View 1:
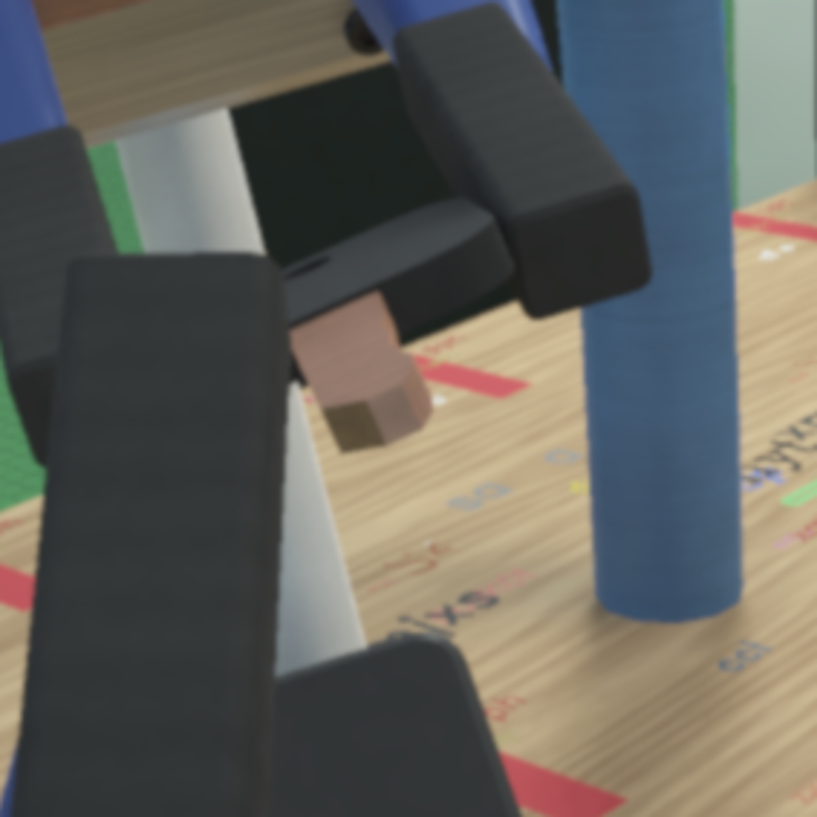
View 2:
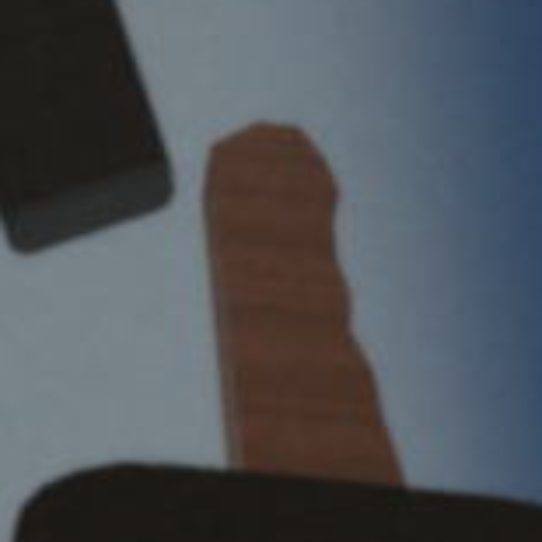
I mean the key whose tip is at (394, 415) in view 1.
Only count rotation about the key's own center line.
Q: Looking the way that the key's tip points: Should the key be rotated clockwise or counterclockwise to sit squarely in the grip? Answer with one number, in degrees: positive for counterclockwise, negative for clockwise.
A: 8
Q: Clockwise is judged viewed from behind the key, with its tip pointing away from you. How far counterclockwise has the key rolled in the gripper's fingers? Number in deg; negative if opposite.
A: -8
